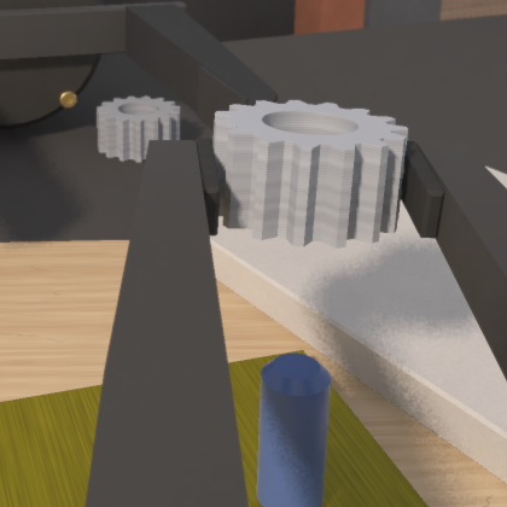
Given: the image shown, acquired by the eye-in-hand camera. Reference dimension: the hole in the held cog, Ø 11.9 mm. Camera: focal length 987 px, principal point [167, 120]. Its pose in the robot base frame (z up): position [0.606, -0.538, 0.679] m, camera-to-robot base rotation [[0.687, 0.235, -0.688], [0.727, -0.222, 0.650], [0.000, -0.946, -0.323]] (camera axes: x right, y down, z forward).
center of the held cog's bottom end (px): [302, 212]
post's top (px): [296, 365]
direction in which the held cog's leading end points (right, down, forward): [-0.04, 0.97, 0.25]
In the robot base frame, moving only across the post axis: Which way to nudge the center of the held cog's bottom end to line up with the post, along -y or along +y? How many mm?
-y, 1 mm
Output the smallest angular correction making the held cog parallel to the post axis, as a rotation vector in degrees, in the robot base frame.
[5, 1, 0]
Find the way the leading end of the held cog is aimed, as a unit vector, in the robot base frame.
[0.03, -0.08, -1.00]
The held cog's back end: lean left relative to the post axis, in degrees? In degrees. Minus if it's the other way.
-2
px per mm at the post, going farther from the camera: 4.2
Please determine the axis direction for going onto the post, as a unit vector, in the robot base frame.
[0.00, 0.00, -1.00]
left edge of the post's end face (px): [272, 363]
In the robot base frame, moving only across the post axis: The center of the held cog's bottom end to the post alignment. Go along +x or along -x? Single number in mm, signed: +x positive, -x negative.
+1
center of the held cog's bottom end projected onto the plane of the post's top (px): [295, 361]
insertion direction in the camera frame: [0.00, 0.95, 0.32]
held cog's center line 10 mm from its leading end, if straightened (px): [306, 138]
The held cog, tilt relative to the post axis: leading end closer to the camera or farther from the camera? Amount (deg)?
closer, 5 deg
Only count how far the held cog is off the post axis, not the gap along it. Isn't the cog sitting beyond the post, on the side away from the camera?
Yes
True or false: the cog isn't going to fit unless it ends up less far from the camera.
True
